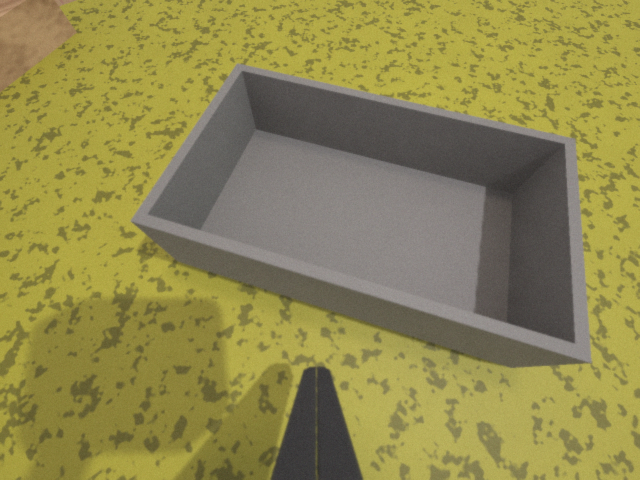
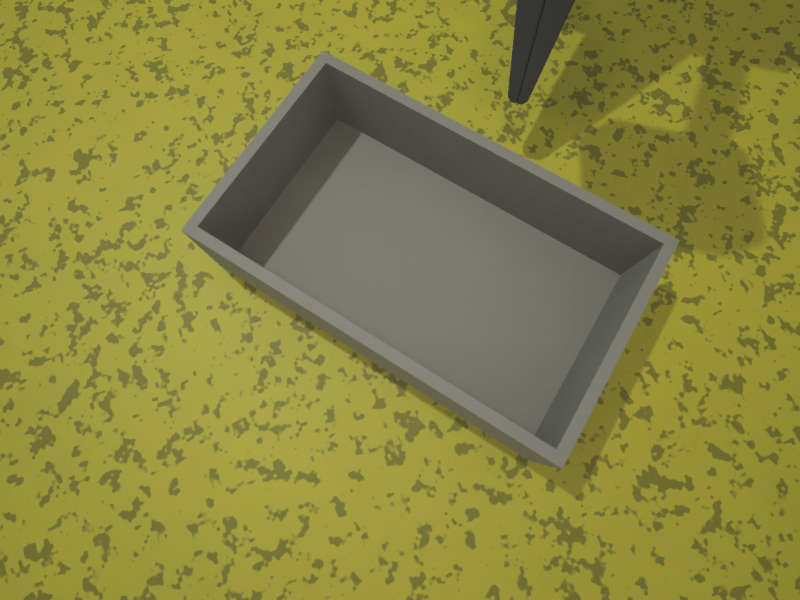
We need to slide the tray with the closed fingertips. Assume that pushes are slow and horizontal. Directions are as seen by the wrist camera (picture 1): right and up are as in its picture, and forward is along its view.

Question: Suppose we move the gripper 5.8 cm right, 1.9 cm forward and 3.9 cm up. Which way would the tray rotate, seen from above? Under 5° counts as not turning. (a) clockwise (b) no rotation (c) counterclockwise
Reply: c

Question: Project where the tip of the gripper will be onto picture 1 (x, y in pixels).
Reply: [479, 240]
